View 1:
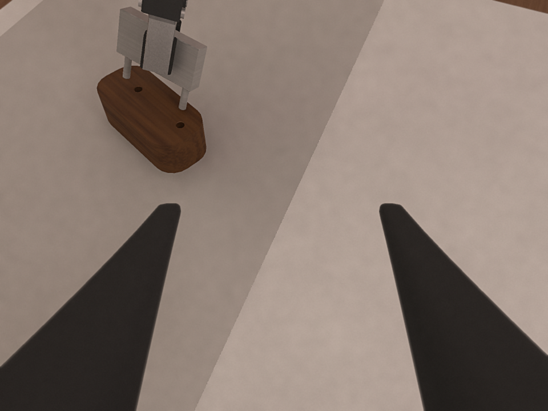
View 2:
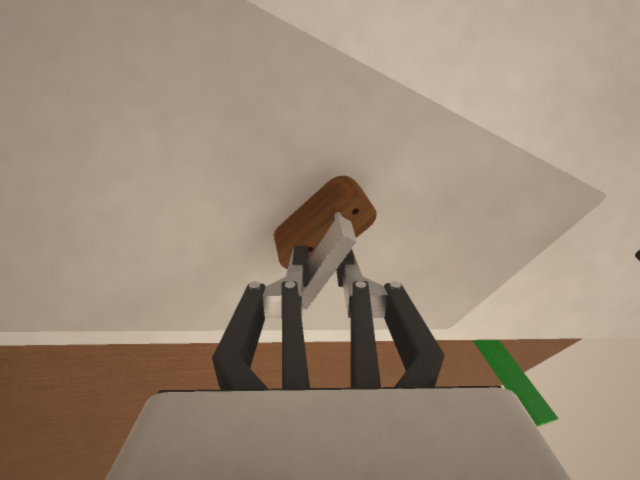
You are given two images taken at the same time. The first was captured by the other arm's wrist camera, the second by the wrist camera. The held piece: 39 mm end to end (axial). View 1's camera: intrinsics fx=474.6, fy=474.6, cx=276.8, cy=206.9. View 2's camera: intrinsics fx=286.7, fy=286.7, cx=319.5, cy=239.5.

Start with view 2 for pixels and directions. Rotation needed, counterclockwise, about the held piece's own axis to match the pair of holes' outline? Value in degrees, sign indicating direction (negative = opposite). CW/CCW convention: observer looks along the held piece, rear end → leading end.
-16
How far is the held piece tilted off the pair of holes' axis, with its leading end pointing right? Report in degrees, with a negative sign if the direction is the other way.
8
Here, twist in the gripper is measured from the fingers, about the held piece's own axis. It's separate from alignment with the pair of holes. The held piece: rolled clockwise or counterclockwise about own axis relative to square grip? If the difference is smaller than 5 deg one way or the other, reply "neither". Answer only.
clockwise
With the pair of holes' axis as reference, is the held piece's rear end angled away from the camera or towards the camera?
towards
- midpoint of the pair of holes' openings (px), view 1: (158, 106)
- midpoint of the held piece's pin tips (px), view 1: (153, 93)
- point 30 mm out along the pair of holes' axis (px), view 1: (148, 62)
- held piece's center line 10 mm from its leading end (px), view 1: (156, 77)
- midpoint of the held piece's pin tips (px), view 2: (321, 239)
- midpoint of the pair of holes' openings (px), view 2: (331, 231)
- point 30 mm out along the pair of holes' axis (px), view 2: (347, 266)
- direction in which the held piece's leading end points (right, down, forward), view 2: [-0.02, -0.47, 0.88]
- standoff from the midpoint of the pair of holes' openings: 2.9 mm
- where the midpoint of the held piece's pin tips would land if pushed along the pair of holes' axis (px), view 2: (320, 236)
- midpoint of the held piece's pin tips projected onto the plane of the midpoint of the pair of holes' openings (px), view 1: (154, 96)
